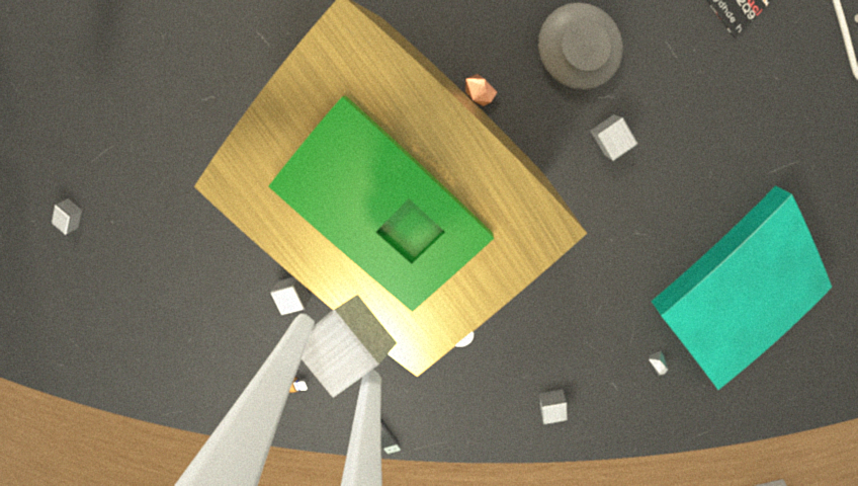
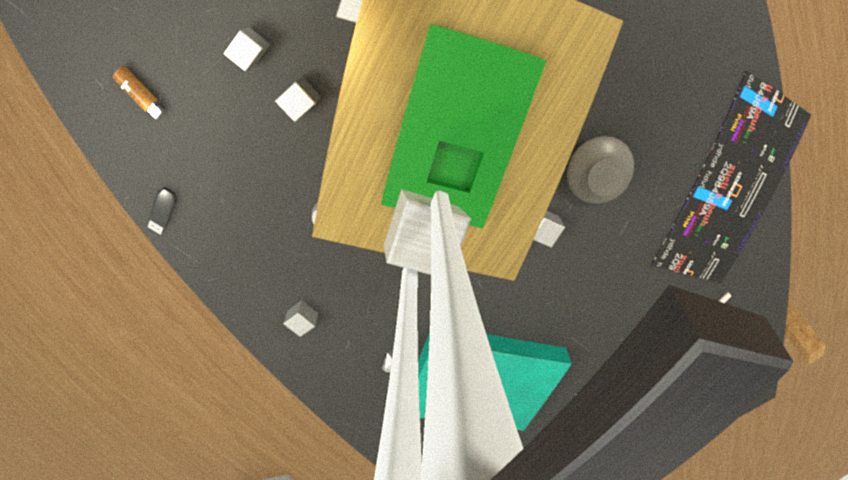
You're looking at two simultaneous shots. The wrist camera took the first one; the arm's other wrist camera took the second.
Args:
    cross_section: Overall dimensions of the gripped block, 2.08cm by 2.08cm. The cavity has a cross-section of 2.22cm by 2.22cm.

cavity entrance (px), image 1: (410, 232)
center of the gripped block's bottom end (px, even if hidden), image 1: (357, 334)
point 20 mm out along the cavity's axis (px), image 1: (405, 249)
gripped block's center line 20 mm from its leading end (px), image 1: (332, 355)
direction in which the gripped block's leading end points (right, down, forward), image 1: [0.23, -0.14, 0.96]
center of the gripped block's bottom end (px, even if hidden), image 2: (420, 225)
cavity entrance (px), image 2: (455, 167)
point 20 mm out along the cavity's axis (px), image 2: (458, 185)
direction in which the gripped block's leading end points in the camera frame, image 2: [-0.14, -0.28, 0.95]
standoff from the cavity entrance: 63.1 mm
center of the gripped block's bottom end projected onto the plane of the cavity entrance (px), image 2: (418, 158)
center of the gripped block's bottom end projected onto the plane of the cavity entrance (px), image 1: (384, 258)
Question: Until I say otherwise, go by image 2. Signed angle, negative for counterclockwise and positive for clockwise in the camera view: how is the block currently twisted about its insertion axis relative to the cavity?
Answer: 4°
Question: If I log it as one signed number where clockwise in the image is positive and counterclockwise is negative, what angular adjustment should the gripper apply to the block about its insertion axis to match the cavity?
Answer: -4°
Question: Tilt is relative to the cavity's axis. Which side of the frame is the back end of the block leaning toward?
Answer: Right
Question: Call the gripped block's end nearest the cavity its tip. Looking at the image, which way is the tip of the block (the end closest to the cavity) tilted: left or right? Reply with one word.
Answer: left
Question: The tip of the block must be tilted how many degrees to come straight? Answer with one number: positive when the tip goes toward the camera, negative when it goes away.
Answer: +15°
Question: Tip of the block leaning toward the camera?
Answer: No
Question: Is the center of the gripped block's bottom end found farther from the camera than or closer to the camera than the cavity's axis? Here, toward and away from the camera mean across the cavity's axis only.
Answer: closer
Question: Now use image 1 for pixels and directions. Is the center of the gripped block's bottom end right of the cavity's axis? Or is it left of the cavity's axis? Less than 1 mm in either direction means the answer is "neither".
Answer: left
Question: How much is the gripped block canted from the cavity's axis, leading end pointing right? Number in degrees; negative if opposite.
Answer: 14
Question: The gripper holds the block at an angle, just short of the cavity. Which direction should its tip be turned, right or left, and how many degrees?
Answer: Left, 14 degrees
